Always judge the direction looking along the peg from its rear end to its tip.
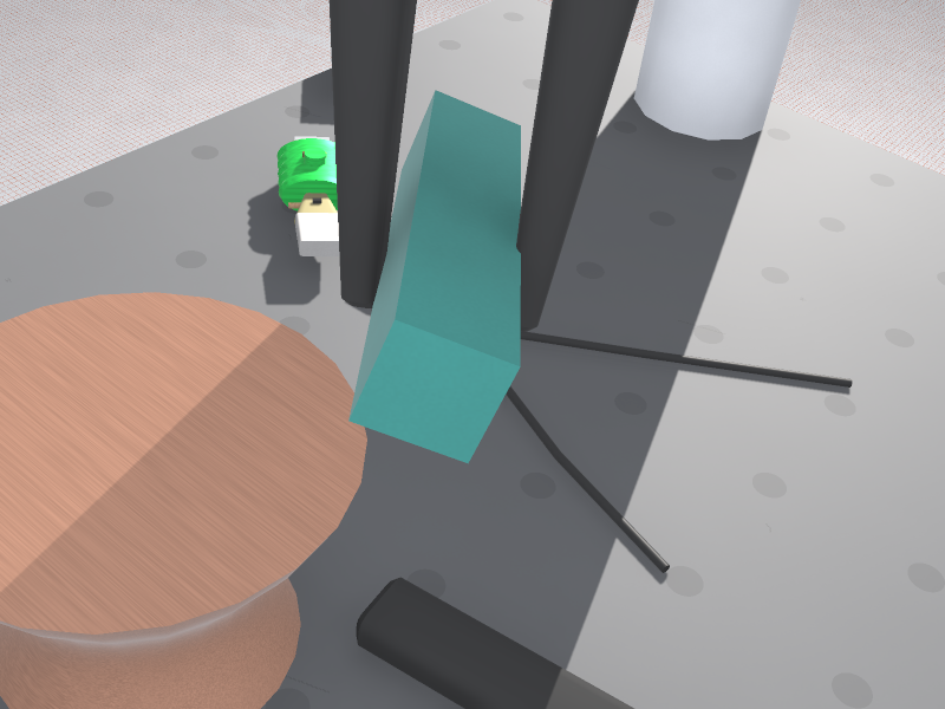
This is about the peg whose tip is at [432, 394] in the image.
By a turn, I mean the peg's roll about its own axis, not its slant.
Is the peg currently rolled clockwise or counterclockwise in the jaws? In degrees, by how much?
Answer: 16 degrees counterclockwise
